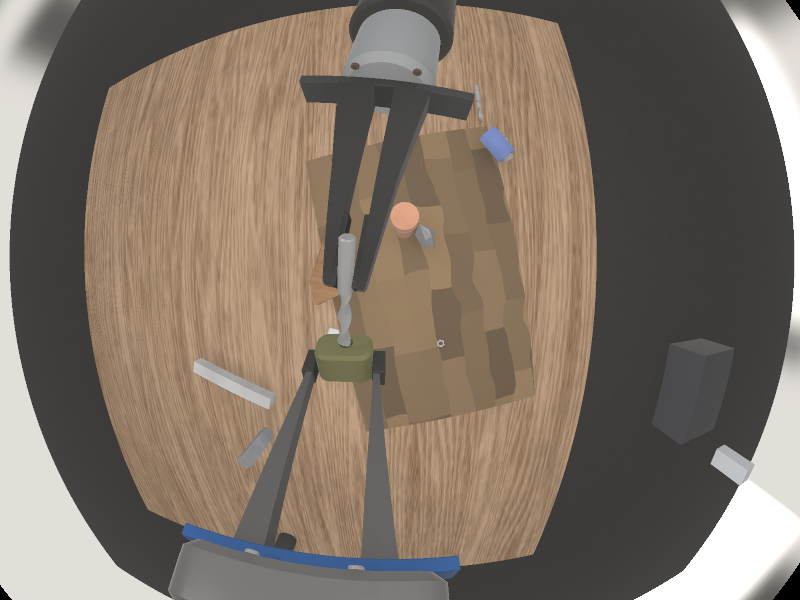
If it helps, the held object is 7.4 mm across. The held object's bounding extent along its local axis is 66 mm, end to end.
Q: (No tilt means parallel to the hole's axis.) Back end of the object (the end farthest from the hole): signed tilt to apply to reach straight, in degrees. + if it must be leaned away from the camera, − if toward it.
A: 6°

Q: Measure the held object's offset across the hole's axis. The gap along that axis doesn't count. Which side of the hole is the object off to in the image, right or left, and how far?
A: Left, 1.3 mm

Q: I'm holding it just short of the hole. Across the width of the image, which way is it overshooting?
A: To the left.

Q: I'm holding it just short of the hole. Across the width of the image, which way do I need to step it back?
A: To the right.

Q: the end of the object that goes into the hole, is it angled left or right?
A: left

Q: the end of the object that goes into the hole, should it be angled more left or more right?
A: right

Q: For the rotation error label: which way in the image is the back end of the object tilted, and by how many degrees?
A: Right, 6°

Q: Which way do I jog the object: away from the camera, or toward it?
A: away
